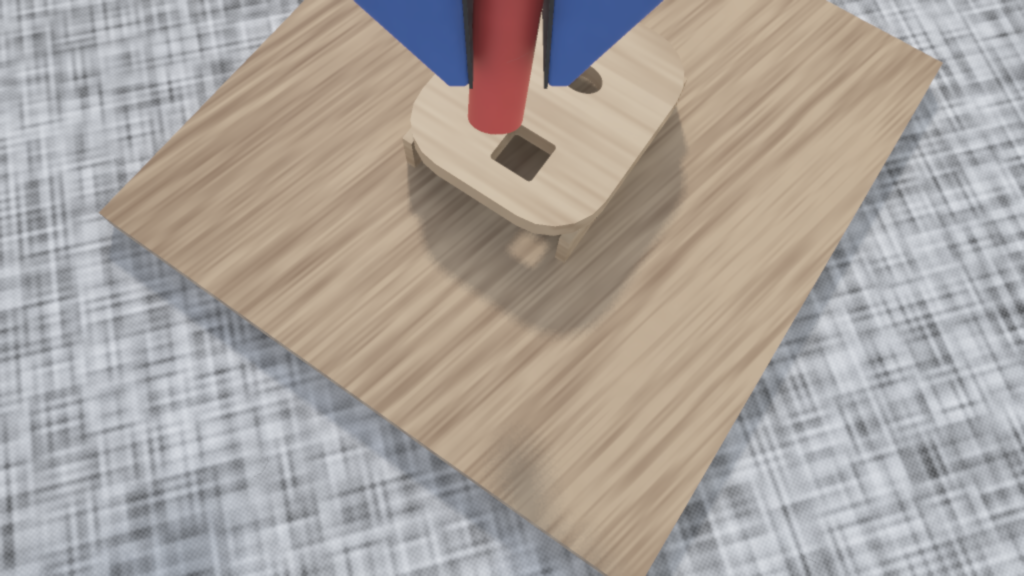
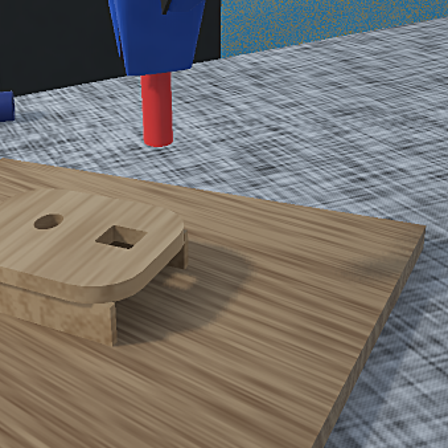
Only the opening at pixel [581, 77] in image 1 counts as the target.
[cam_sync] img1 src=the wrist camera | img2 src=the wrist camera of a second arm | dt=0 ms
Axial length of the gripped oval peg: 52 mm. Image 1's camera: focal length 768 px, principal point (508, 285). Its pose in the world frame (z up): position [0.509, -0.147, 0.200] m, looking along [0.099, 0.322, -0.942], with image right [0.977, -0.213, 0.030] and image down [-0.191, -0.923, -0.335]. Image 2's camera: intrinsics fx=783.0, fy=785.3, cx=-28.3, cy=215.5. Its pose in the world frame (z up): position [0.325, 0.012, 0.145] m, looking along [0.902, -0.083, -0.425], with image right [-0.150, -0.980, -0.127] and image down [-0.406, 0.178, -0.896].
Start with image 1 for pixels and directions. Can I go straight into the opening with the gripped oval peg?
Not yet. Swing the gripped oval peg's top 3° to the left, pivoting on its leading end. Roll it 34° clockwise, as seen from its top. Move the gripped oval peg 19 mm to the right and 36 mm away from the viewer. Then guide it straight in.
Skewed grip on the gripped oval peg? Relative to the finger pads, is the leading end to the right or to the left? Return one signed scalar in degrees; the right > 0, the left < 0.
-4
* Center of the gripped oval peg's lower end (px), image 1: (495, 117)
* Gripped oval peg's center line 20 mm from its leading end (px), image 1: (502, 57)
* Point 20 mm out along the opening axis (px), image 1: (590, 28)
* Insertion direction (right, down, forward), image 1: [-0.03, 0.34, 0.94]
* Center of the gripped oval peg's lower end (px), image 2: (158, 140)
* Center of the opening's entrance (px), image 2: (48, 221)
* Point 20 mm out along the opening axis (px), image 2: (43, 166)
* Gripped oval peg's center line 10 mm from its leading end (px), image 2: (156, 106)
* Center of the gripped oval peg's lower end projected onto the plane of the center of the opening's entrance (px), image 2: (161, 244)
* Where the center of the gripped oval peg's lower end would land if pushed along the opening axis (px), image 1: (493, 191)
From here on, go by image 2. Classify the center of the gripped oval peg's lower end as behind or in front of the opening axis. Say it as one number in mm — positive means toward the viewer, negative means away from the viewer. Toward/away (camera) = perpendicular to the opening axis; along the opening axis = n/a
21
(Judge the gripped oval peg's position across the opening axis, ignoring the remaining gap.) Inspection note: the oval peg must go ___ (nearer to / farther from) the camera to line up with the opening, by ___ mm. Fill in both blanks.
Farther from, 21 mm
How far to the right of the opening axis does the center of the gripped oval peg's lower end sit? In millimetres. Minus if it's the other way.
35
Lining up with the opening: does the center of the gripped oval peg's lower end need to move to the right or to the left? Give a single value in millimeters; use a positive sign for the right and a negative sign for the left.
-35
